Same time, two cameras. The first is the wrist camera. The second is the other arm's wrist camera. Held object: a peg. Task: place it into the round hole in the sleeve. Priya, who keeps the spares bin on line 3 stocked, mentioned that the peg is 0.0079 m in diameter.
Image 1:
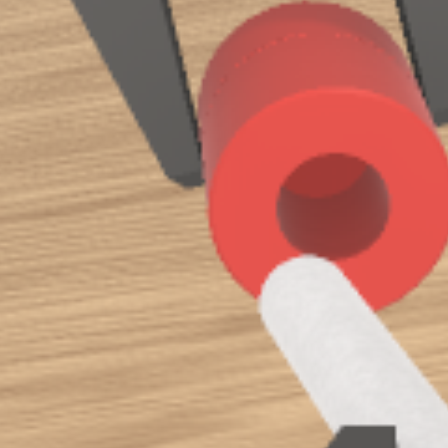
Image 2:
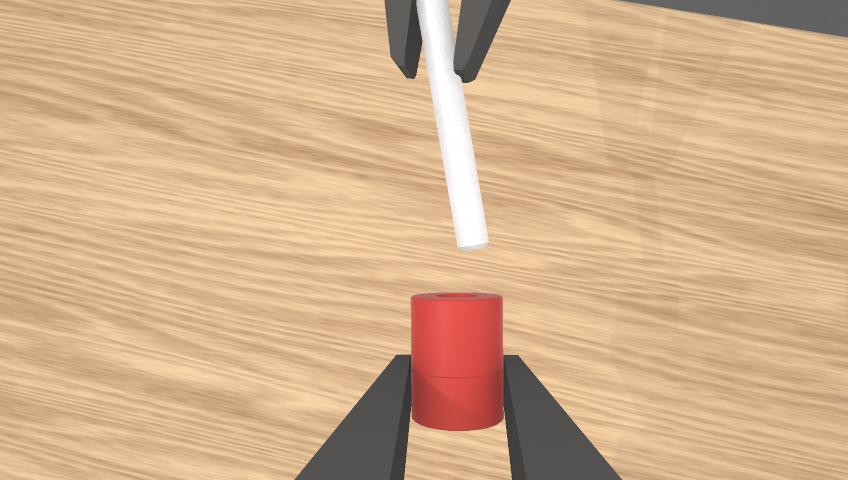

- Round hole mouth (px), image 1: (333, 207)
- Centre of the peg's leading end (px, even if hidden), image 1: (301, 296)
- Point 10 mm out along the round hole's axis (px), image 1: (343, 248)
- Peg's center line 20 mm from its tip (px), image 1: (359, 377)
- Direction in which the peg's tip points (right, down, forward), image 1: [-0.28, -0.19, 0.94]
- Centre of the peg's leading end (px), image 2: (474, 249)
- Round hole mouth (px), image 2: (456, 295)
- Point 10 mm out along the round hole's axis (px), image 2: (456, 255)
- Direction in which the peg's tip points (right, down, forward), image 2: [0.17, 0.99, 0.02]
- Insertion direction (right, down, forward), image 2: [0.01, 1.00, -0.01]
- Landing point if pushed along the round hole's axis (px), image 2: (474, 294)
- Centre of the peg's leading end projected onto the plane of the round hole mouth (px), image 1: (292, 246)

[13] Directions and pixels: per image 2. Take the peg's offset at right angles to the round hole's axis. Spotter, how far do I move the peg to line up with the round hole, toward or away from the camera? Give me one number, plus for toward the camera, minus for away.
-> +2.8 mm

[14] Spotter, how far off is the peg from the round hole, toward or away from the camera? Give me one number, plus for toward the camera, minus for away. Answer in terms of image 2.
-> -2.8 mm

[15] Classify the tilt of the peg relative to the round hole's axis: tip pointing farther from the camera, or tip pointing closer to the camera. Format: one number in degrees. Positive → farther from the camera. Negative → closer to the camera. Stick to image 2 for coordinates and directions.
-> 2

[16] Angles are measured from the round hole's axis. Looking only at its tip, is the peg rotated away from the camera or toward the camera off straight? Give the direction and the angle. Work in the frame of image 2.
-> Away from the camera, 2°

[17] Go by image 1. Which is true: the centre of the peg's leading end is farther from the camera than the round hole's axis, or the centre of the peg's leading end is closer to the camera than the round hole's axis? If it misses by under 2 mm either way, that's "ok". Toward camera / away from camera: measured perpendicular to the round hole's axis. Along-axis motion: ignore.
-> Farther

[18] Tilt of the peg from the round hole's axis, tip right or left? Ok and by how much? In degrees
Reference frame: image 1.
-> 9° left

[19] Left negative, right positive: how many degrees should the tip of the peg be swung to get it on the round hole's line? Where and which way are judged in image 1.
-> 9°
